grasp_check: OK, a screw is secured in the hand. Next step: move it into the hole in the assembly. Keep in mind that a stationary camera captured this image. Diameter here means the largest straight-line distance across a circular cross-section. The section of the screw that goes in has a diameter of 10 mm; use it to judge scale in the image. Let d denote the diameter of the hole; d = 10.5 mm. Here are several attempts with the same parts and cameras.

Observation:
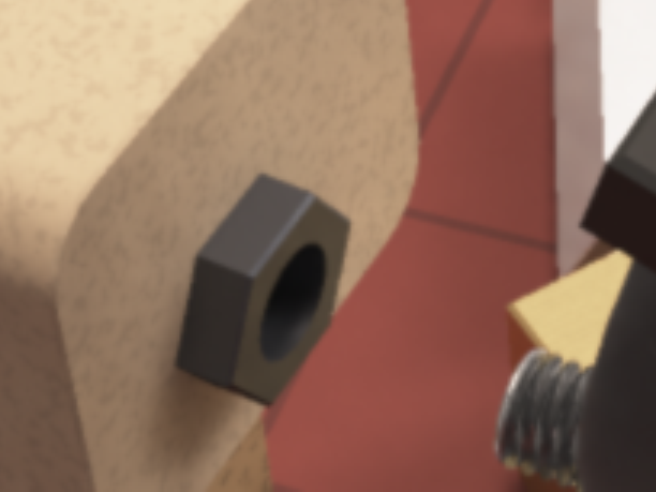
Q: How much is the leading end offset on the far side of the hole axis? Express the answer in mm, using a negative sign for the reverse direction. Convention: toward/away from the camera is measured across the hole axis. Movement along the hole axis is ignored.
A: -2.4
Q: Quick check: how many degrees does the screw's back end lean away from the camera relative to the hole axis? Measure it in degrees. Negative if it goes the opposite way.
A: 2
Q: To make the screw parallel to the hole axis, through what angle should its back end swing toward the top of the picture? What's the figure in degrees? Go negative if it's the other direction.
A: -3
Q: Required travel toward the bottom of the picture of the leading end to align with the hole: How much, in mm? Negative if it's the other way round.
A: -1.0
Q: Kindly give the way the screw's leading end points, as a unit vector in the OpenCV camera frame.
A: [-0.92, -0.24, 0.31]

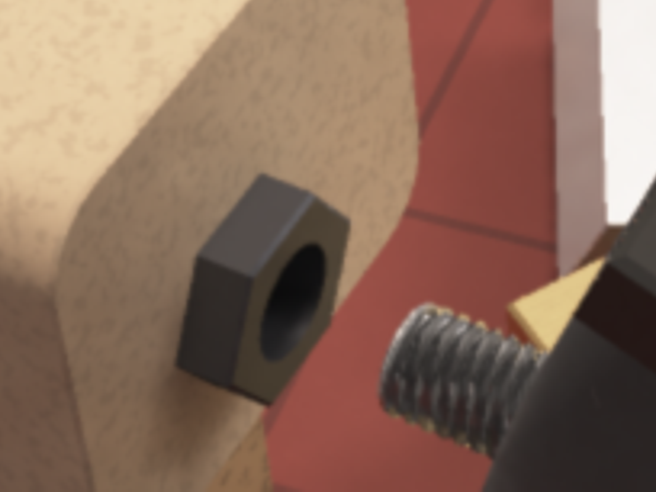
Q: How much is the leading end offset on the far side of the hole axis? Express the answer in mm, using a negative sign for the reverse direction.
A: 1.2
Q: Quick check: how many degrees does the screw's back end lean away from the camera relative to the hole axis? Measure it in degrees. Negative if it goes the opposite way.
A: -1
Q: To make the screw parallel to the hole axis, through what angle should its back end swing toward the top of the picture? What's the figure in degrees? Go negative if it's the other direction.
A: 1
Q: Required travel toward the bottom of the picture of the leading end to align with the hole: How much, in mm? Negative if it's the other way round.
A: -0.7
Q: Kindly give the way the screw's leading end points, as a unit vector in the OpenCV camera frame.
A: [-0.88, -0.29, 0.37]
